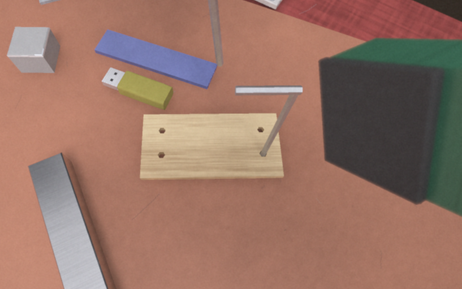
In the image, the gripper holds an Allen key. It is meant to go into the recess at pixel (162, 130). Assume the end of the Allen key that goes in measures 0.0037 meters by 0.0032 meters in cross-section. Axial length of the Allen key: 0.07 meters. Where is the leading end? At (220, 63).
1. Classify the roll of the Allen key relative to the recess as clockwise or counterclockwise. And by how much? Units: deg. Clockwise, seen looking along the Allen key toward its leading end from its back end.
Unclear from this view: probably between 26 degrees clockwise and 17 degrees counterclockwise. A closer look or another angle would help.
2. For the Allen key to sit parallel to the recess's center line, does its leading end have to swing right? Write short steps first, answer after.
Leading end at (220, 63)
30 mm back along its center line: (215, 21)
If it were straight, that would be at (224, 15)
The difference has a component of 10.2 px left
At about 2.39 px/mm, that's 10.2 / 2.39 = 4.3 mm
Its back end leans asin(4.3 / 30) = 8° that way, so its leading end points right
=> no
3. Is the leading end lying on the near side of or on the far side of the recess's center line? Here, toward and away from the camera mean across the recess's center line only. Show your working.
Leading end at (220, 63), recess at (162, 130)
Gap along the axis ≈ 38.9 mm
Pushed straight in, it lands at (215, 105)
Its miss has a component of 23.0 px to the far side
Scale that way ≈ 1.41 px/mm
Offset = 23.0 / 1.41 = 16.3 mm
=> far side
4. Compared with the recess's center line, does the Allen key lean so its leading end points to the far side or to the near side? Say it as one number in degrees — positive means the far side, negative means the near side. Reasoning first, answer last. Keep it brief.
If it were straight, the Allen key would be seen about 40° from end-on
It's seen about 34° from end-on
Its back end leans 40 - 34 = 6° to the near side, so its leading end points to the far side
=> 6
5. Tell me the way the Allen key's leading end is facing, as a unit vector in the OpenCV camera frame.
[0.12, 0.26, 0.96]
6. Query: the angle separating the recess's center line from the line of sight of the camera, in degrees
28
